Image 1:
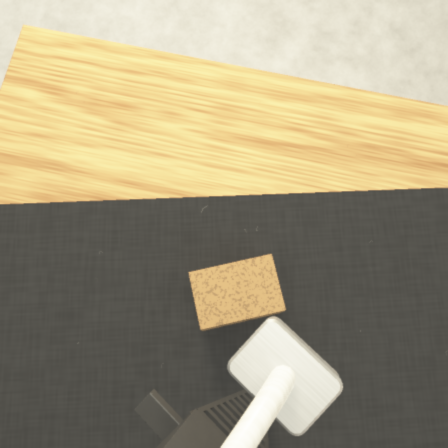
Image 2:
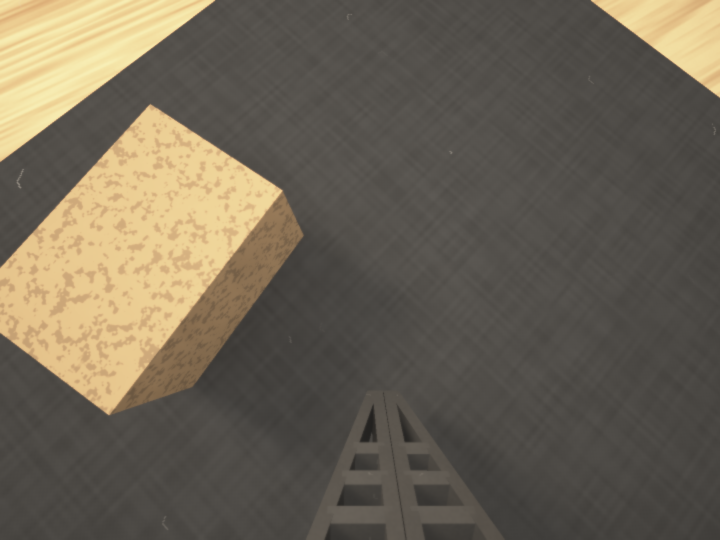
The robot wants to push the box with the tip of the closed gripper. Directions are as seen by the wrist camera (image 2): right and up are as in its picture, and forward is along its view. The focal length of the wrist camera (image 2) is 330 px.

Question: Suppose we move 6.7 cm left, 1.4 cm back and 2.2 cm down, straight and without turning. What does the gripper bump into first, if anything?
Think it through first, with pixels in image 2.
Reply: Path of the gripper's tip: [382, 402] to [144, 501]
Height above the table: 1.6 cm to 2.3 cm
Nothing is in the way.
Answer: Nothing

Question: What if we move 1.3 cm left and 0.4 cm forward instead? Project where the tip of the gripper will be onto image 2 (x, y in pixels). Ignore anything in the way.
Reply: [341, 398]

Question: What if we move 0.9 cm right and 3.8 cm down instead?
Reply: [409, 521]
